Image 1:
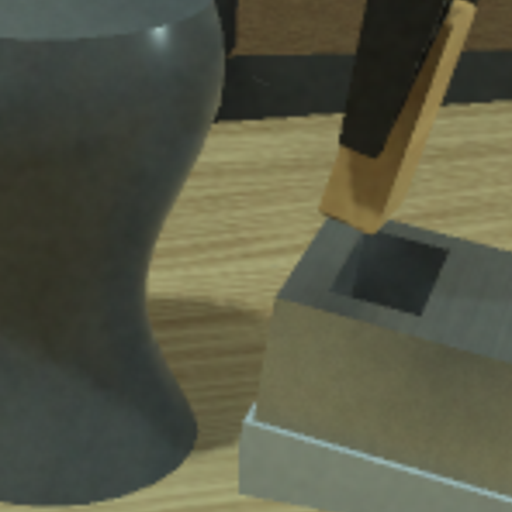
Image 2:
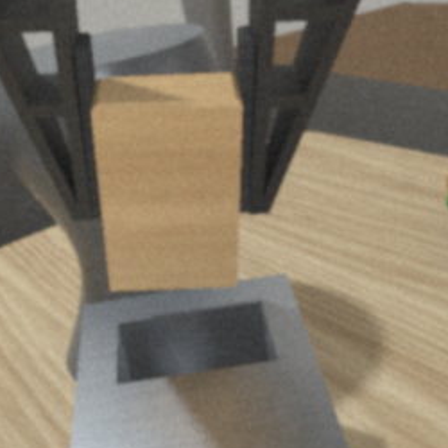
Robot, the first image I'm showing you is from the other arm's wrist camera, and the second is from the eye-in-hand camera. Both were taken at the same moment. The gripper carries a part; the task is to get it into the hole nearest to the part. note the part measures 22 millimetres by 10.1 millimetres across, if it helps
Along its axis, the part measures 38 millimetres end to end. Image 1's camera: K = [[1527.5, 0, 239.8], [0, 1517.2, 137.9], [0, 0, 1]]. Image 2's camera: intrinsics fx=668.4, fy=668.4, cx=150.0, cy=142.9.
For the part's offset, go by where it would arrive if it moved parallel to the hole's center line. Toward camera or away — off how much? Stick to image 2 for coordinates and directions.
7.0 mm away from the camera.
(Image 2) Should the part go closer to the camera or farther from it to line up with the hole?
Closer
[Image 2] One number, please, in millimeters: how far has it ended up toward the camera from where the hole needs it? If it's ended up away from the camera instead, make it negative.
-7.0 mm
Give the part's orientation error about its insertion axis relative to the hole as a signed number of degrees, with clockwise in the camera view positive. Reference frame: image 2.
3°
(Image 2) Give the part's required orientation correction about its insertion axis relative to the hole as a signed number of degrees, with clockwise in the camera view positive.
-3°
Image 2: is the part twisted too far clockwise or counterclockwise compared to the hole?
clockwise
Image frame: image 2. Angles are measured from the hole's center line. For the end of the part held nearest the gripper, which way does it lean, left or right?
right
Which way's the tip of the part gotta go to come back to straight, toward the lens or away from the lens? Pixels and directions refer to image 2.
Toward
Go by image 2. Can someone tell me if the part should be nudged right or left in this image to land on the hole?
It should be nudged right.
